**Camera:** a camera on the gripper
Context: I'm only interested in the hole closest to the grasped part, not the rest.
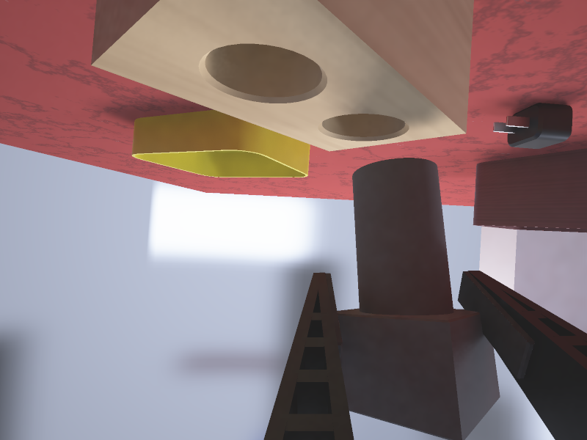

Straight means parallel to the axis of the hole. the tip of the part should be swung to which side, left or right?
right
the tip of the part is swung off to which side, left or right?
left
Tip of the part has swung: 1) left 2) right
1
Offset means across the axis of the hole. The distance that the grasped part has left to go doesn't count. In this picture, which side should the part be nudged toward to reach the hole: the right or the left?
It should be nudged toward the left.
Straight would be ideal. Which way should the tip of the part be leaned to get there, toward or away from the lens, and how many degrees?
Toward the lens, 9°
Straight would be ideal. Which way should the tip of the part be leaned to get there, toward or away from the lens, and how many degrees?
Toward the lens, 9°
